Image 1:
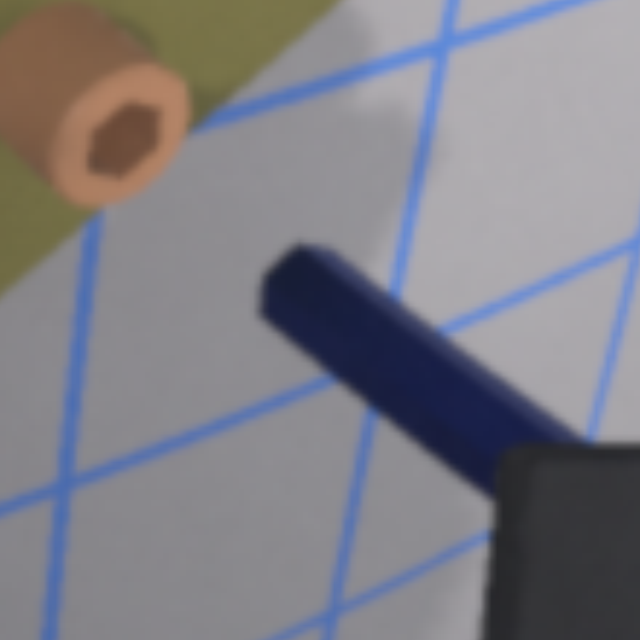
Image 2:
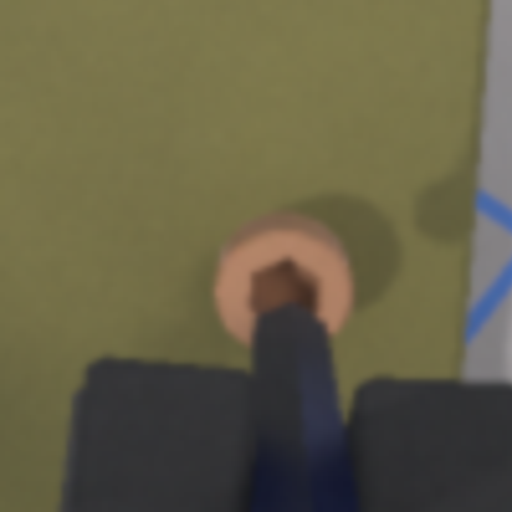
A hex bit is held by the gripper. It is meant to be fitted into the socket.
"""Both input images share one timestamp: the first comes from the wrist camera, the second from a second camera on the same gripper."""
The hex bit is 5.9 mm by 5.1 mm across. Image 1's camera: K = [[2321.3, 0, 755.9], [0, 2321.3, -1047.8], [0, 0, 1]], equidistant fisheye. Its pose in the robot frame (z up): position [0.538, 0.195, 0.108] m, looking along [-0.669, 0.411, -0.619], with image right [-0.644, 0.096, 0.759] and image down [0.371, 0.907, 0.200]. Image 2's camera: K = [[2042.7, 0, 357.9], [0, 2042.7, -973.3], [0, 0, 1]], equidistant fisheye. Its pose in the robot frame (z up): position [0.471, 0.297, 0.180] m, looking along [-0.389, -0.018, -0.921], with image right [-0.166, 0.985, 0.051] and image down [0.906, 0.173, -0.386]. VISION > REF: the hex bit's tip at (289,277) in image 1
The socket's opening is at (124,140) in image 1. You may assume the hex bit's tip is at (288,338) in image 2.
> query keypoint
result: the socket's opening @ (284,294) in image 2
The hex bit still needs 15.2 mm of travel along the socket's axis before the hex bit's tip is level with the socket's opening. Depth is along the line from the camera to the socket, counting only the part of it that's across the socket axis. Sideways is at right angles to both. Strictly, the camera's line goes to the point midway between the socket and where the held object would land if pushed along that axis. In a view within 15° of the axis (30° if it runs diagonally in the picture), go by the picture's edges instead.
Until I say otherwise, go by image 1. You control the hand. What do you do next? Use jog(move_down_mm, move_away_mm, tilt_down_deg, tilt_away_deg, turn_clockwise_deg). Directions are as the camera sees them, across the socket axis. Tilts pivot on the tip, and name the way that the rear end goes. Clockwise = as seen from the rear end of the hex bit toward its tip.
jog(0.1, 0.0, 0, 0, 0)
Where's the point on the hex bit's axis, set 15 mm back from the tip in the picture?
(477,425)
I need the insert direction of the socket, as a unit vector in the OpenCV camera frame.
[-0.76, -0.20, 0.62]
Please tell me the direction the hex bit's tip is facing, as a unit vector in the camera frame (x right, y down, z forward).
[-0.76, -0.20, 0.62]
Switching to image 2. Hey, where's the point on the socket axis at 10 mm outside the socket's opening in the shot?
(287,322)
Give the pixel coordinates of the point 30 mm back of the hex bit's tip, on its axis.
(298,458)
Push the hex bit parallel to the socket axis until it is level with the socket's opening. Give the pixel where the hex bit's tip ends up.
(284,292)
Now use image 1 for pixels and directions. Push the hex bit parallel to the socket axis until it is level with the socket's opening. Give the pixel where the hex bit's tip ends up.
(125,139)
